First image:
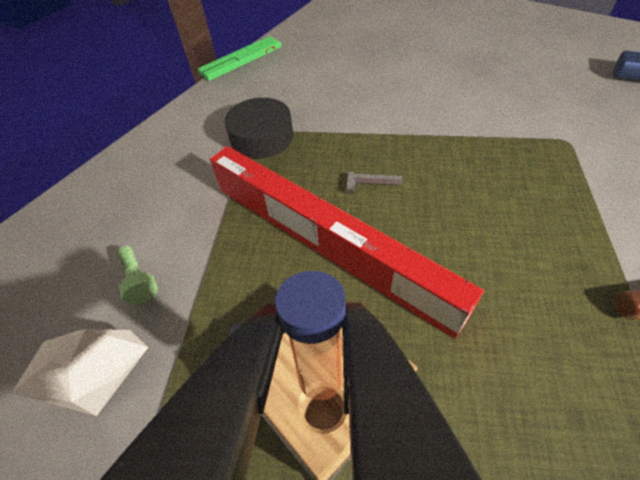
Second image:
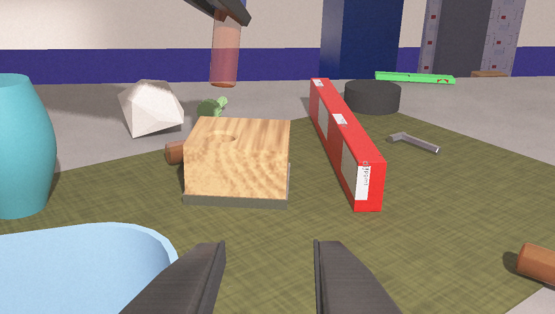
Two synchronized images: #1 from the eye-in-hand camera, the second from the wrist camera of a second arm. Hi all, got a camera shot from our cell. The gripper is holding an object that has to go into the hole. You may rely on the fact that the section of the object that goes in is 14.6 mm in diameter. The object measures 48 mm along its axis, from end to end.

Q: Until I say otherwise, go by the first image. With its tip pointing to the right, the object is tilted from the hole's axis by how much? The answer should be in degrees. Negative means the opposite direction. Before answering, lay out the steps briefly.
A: Tip at (320, 380)
30 mm back along its center line: (314, 334)
If it were straight, that would be at (314, 346)
The difference has a component of 0.2 px to the left
At about 3.57 px/mm, that's 0.2 / 3.57 = 0.1 mm
Its tail end leans asin(0.1 / 30) = 0° that way
Answer: 0
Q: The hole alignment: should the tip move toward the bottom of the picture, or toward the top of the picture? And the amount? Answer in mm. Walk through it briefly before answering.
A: Tip at (320, 380), hole at (322, 406)
Gap along the axis ≈ 29.9 mm
Pushed straight in, it lands at (324, 403)
Its miss has a component of 2.6 px toward the top of the picture
Scale that way ≈ 2.65 px/mm
Offset = 2.6 / 2.65 = 1.0 mm
Answer: down, 1.0 mm
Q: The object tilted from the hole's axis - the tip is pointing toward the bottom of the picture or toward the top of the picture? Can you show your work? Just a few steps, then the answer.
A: Tip at (320, 380)
30 mm back along its center line: (314, 334)
If it were straight, that would be at (314, 346)
The difference has a component of 12.6 px toward the top of the picture
At about 3.41 px/mm, that's 12.6 / 3.41 = 3.7 mm
Its tail end leans asin(3.7 / 30) = 7° that way, so its tip points toward the bottom of the picture
Answer: down
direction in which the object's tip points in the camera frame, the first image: [0.05, 0.69, 0.72]
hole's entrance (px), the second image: (220, 136)
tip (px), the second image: (222, 85)
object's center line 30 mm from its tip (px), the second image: (227, 29)
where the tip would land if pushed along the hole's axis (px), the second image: (222, 136)
